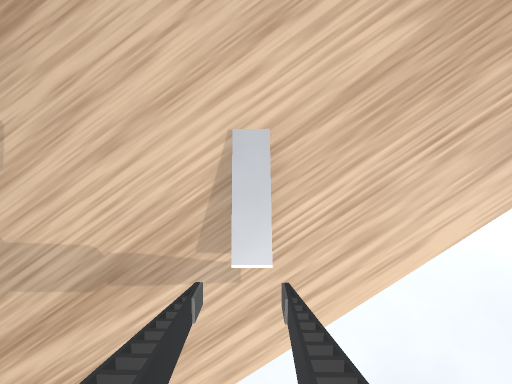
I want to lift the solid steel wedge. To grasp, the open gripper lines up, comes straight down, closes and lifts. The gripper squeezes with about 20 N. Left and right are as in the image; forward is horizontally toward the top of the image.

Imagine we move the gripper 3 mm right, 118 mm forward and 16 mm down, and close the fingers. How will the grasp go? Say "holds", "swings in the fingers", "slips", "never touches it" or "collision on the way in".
never touches it
